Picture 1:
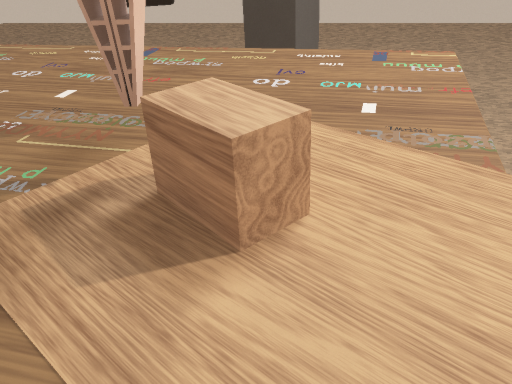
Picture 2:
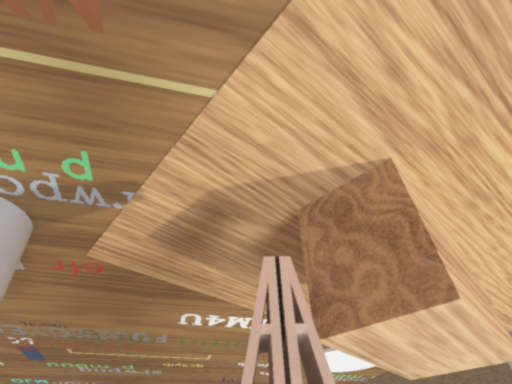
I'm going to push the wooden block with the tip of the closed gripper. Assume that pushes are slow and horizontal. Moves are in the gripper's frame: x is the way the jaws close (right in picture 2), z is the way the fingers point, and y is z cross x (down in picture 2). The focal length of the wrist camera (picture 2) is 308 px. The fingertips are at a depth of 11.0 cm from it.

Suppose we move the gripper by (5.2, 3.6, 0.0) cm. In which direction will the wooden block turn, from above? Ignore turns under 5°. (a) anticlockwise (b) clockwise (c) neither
c

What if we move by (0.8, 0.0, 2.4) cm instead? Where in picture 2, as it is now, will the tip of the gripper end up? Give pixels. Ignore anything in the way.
(291, 214)

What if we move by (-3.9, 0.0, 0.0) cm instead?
(167, 266)
